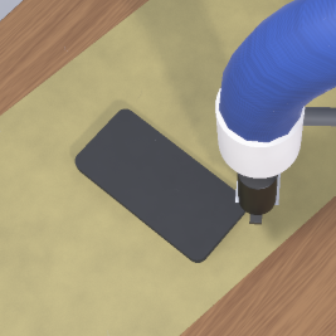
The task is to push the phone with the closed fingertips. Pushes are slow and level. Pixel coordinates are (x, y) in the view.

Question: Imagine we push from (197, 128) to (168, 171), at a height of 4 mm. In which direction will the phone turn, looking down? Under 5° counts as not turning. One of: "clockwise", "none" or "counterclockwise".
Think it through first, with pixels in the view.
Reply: In the view, it goes mostly down.
The center of mass is at (160, 183).
The push's line passes through the center of mass.
Pushing down, through the center of mass, slides it with almost no turn.
Answer: none
